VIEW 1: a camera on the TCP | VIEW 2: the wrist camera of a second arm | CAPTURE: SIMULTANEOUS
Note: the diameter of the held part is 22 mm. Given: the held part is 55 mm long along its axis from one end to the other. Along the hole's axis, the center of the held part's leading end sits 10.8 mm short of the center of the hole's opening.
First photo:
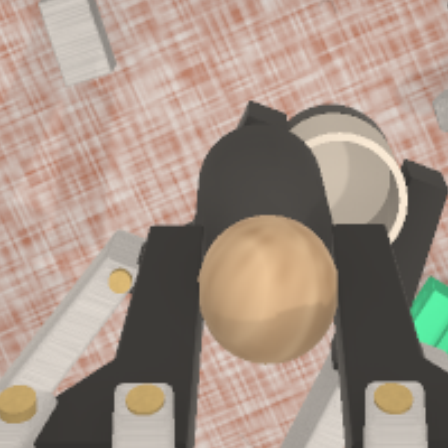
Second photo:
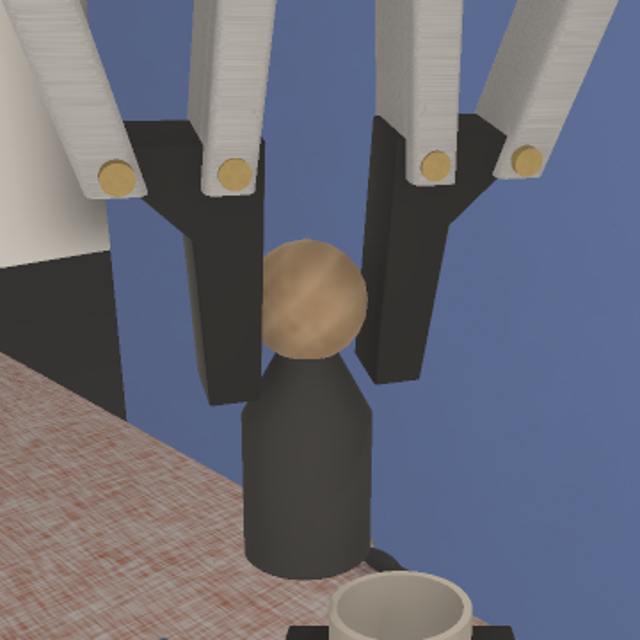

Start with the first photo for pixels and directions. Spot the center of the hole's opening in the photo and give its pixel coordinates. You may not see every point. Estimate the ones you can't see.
(339, 200)
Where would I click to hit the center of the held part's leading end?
(260, 184)
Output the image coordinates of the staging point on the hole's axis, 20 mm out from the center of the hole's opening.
(348, 236)
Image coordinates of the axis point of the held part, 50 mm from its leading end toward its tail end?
(269, 304)
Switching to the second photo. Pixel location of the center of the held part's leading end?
(307, 549)
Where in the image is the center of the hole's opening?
(400, 605)
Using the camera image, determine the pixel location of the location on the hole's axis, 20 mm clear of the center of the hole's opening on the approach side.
(400, 502)
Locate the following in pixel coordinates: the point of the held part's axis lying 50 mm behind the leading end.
(307, 269)
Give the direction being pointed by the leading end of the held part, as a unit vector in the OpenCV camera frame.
[-0.02, 0.96, 0.27]
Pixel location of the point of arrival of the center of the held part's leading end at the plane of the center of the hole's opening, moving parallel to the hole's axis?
(309, 604)
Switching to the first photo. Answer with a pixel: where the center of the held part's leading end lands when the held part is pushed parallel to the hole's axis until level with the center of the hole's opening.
(259, 167)
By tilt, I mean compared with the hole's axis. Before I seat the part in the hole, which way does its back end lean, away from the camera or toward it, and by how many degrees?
Away from the camera, by 2 degrees.
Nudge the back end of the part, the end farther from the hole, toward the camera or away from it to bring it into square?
Toward the camera
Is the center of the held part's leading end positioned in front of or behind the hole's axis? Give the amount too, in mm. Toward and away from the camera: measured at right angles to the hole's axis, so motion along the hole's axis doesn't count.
In front, 8.5 mm
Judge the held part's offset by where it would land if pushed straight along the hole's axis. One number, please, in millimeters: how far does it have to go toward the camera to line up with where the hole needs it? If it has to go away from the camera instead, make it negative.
-8.5 mm
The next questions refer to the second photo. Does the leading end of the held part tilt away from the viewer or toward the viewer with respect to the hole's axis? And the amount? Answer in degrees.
Away, 1°
